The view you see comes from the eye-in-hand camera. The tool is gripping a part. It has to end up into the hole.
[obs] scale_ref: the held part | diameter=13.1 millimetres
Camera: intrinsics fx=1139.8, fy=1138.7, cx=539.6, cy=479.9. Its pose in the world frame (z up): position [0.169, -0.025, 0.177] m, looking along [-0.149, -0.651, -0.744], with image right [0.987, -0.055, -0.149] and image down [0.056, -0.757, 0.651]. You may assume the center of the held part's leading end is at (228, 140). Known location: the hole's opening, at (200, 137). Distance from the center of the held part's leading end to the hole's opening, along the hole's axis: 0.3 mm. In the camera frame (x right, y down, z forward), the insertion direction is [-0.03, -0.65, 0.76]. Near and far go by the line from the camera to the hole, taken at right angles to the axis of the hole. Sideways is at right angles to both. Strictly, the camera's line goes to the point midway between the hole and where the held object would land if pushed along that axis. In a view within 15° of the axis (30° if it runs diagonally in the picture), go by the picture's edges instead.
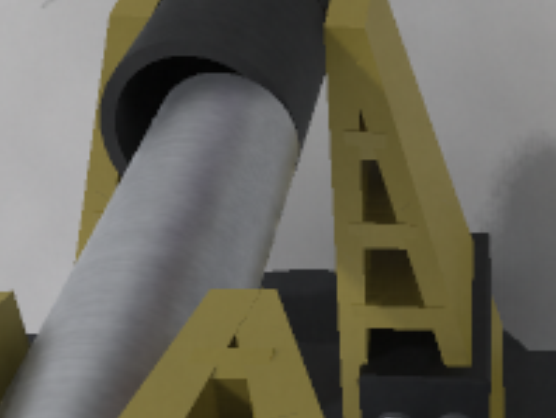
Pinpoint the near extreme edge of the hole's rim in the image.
(231, 67)
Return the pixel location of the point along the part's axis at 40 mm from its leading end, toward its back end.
(122, 398)
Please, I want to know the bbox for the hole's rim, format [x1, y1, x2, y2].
[115, 55, 283, 212]
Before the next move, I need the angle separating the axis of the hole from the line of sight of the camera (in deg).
28°
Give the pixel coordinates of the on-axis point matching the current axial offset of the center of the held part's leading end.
(199, 139)
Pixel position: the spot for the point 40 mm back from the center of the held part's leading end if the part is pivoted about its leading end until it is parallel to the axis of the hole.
(122, 391)
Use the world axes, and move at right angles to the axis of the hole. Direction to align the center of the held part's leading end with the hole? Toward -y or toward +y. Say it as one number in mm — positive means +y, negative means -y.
0
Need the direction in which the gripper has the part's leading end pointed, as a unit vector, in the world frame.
[-0.17, 0.01, -0.99]
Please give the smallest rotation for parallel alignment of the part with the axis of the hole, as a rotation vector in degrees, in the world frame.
[-1, 0, 0]
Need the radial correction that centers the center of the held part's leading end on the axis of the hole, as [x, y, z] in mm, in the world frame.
[-2.7, 0.3, 0.5]
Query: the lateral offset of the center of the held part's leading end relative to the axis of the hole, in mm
3 mm
